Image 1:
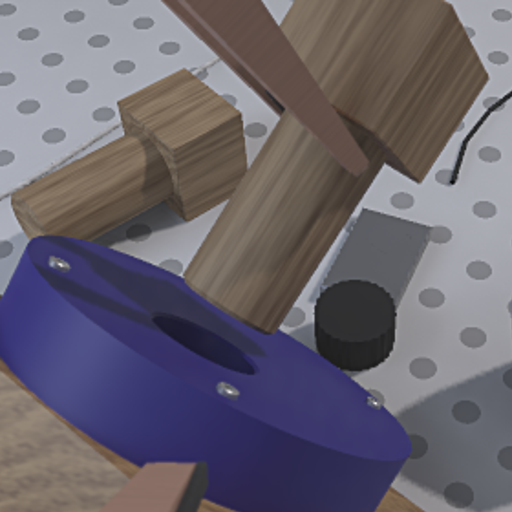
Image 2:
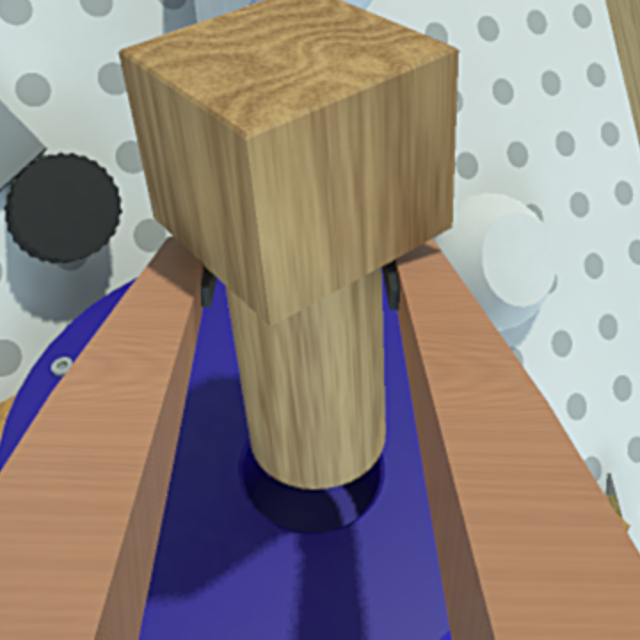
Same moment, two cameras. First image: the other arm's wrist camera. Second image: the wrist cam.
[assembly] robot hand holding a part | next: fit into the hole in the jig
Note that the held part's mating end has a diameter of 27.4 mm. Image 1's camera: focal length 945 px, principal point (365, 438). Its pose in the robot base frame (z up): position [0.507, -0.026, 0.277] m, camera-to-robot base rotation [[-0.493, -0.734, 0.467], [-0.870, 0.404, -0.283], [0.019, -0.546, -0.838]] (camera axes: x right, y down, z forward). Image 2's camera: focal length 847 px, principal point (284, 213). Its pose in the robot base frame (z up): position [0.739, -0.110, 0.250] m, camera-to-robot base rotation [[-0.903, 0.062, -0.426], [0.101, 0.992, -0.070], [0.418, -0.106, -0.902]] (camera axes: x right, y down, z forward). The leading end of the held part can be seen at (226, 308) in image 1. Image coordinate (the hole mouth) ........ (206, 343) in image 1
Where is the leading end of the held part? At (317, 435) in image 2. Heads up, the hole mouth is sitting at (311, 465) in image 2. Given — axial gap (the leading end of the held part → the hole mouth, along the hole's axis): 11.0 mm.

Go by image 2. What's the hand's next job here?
Swing the part's rear end 3° to the right and 5° toward the viewer, pivoting on its tip. Shift the part 1.5 mm to the left. Then push it straight in.

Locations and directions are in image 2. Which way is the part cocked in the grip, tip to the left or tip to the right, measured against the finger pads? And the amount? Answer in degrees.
right, 5°
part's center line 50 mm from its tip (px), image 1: (334, 138)
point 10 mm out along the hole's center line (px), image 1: (224, 309)
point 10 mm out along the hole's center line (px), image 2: (310, 438)
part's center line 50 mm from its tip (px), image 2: (299, 240)
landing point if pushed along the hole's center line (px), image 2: (318, 466)
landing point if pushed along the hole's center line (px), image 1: (207, 344)
